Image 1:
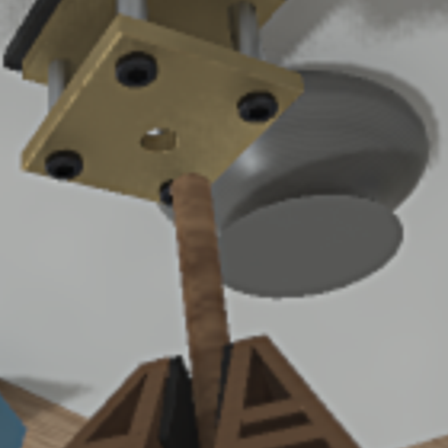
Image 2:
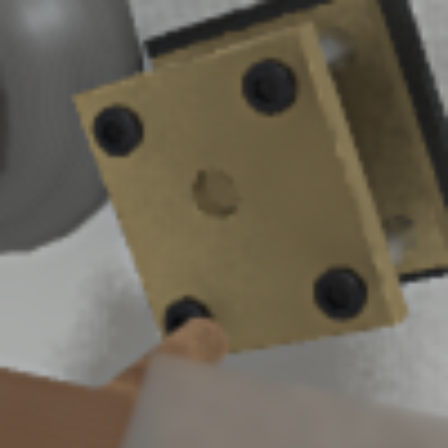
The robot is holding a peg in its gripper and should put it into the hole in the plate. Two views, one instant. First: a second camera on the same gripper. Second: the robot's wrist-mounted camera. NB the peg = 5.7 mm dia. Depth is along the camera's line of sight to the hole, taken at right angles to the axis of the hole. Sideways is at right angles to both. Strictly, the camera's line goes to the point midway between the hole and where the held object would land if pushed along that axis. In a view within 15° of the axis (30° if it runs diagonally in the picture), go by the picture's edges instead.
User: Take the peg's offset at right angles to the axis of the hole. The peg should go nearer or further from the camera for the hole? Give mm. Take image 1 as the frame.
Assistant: Further, 12 mm.
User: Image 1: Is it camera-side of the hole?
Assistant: Yes.
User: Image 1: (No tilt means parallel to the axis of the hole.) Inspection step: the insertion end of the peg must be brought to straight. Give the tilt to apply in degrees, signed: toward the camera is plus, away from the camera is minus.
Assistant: -2°
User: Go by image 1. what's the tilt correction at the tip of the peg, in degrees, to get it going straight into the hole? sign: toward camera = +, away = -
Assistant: -2°
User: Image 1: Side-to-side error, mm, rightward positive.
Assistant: 4 mm
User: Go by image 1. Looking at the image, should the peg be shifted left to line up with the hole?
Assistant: Yes
